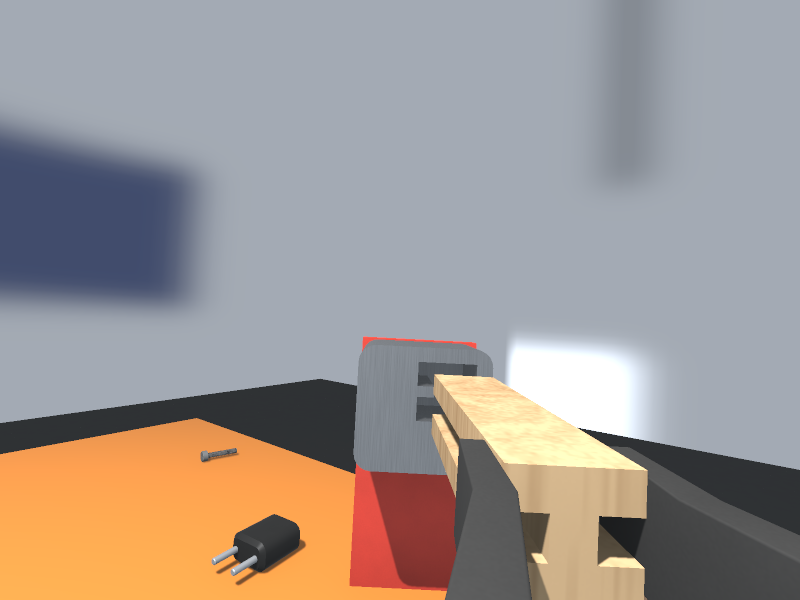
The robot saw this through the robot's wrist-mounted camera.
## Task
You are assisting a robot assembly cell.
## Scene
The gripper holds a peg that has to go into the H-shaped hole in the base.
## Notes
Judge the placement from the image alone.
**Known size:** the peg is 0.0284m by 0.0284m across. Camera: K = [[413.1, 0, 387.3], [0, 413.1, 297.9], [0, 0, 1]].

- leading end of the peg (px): (462, 405)
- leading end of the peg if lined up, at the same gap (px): (455, 403)
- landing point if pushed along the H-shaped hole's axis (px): (453, 394)
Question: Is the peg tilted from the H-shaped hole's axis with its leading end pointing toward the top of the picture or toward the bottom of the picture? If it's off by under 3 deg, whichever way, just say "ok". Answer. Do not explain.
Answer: ok
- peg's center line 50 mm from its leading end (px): (488, 436)
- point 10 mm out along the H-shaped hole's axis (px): (449, 396)
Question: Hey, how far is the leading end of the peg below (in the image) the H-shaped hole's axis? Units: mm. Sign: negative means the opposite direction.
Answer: +0.8
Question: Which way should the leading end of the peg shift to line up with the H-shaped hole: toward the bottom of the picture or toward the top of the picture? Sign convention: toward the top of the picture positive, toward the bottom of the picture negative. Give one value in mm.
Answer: +0.8
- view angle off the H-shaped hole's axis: 13.6 deg
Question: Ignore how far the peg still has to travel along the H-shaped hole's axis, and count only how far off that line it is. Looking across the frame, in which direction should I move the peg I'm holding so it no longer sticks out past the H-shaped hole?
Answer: To the left.
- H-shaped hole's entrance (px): (446, 392)
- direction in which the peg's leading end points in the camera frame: [-0.01, 0.03, 1.00]
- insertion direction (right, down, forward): [-0.01, 0.03, 1.00]
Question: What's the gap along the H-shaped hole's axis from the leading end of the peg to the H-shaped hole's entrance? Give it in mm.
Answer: Hard to tell when looking along the axis: about 14 to 38 mm. A look from the side would help.
